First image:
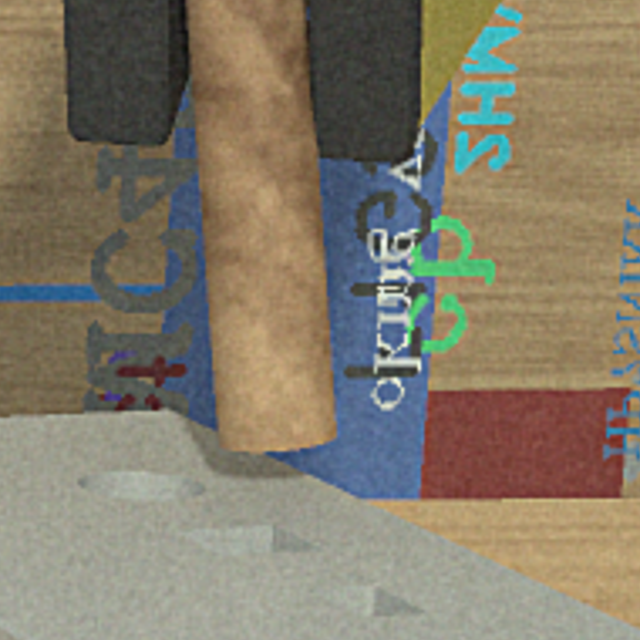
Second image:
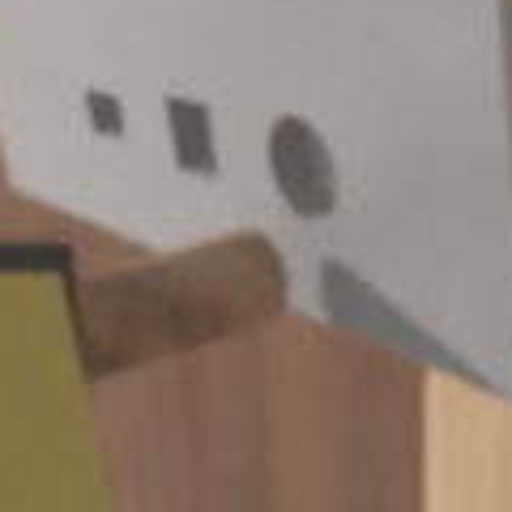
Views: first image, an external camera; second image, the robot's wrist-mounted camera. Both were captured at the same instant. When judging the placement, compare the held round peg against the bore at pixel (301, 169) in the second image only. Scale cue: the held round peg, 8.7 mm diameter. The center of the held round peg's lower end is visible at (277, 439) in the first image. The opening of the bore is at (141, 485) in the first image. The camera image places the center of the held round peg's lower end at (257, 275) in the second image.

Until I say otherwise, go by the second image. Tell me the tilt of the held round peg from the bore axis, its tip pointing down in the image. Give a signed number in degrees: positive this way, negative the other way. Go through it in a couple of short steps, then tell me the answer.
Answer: Tip at (257, 275)
10 mm back along its center line: (162, 304)
If it were straight, that would be at (160, 315)
The difference has a component of 9.3 px up in the image
At about 11.58 px/mm, that's 9.3 / 11.58 = 0.8 mm
Its rear end leans asin(0.8 / 10) = 5° that way, so its tip points down in the image
Answer: 5
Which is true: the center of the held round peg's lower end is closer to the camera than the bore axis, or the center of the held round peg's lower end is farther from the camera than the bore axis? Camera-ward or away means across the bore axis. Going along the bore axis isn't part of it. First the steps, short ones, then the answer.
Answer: The second image: tip at (257, 275), bore at (301, 169)
The first image: tip at (277, 439), bore at (141, 485)
Let g be the gap along the axis, d the offset away from the second image's camera, and s the offset downward in the second image
s ≈ 7.0 mm
In the second image it looks 6.7 mm out along the axis: 0.86 g + 0.51 d - 0.02 s = 6.7
In the first image it looks 9.8 mm across the axis (right is positive): 0.76 d + 0.65 s = 9.8
Solving: g = 3.9 mm, d = 6.9 mm
Answer: farther
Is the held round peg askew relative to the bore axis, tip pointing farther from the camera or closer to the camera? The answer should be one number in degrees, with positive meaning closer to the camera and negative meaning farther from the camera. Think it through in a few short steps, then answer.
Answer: If it were straight, the held round peg would be seen about 62° from end-on
It's seen about 56° from end-on
Its rear end leans 62 - 56 = 6° closer to the camera, so its tip points farther from the camera
Answer: -6
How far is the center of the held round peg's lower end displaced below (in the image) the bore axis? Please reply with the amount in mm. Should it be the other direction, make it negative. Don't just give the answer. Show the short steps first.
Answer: Tip at (257, 275), bore at (301, 169)
Gap along the axis ≈ 3.8 mm
Pushed straight in, it lands at (293, 260)
Its miss has a component of 81.0 px down in the image
Scale that way ≈ 11.52 px/mm
Offset = 81.0 / 11.52 = 7.0 mm
Answer: 7.0
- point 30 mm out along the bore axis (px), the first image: (165, 80)
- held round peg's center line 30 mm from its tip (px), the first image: (248, 32)
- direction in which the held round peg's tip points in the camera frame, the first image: [0.10, 0.96, 0.25]
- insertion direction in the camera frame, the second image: [0.89, -0.37, 0.26]
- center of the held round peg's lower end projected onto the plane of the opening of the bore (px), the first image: (274, 490)
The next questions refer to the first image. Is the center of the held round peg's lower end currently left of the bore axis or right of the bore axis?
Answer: right
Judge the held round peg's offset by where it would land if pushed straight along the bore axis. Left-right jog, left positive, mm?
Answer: 9.8 mm
